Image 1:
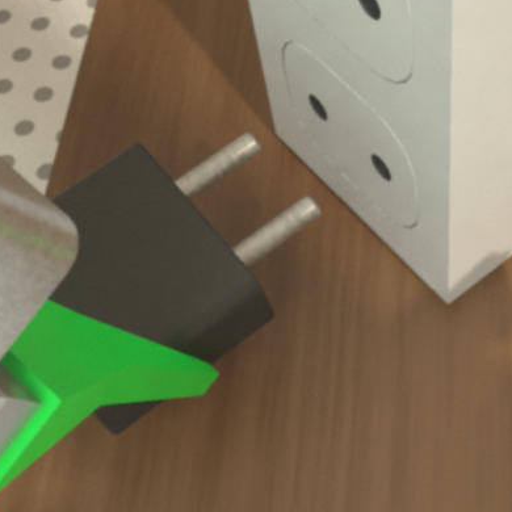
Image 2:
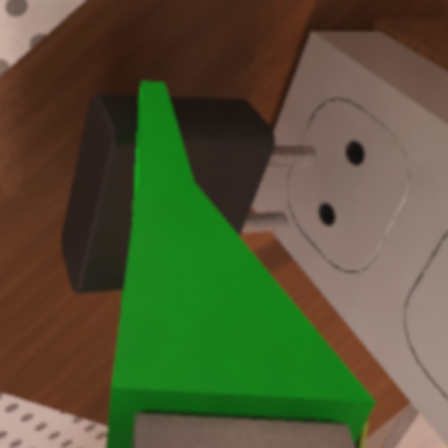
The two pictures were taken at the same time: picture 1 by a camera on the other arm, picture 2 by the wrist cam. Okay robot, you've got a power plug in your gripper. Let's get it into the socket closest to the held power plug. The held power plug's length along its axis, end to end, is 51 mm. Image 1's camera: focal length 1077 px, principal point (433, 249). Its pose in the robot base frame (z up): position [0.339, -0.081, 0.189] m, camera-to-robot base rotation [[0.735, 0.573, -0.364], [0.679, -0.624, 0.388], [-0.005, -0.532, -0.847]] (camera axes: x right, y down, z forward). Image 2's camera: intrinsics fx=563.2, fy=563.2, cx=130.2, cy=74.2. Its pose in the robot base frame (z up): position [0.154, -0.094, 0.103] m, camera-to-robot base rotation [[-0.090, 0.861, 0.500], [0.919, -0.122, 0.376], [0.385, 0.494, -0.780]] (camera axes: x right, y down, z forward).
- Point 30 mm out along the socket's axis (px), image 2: (238, 199)
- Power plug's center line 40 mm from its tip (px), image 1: (99, 302)
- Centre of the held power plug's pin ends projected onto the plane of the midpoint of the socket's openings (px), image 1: (345, 131)
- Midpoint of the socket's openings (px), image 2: (340, 184)
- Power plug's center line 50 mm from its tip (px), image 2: (89, 196)
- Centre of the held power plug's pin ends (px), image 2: (297, 189)
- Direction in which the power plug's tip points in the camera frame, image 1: [0.77, -0.59, 0.25]
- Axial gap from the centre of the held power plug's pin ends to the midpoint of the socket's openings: 14.3 mm
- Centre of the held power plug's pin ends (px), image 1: (284, 172)
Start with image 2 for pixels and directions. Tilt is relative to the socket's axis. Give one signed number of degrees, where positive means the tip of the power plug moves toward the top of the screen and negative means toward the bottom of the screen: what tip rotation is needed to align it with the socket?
5
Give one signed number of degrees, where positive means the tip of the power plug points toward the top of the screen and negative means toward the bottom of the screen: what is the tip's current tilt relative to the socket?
-5
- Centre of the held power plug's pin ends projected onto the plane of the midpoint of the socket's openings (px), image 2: (343, 182)
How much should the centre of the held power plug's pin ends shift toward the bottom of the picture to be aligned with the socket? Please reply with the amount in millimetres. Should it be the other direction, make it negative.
0.4
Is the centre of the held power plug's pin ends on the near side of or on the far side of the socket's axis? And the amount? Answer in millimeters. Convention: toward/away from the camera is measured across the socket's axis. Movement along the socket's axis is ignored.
Near side, 1.2 mm
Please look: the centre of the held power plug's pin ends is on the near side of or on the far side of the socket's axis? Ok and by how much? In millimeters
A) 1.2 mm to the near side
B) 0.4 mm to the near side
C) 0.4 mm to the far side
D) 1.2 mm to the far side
A
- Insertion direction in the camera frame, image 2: [0.90, -0.03, 0.43]
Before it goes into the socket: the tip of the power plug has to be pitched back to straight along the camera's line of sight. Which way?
Away from the lens
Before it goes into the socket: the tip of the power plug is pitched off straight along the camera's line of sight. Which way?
Toward the lens
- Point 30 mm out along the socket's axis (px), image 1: (217, 224)
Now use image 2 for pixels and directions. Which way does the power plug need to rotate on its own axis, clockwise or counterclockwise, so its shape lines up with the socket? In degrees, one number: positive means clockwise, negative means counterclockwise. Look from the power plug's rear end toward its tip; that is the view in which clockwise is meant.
1
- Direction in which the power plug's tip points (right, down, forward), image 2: [0.93, 0.04, 0.36]
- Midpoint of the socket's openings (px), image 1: (349, 137)
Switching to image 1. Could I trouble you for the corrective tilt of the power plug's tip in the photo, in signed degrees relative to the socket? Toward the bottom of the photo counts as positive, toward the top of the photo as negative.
+2°
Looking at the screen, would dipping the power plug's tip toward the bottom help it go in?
Yes
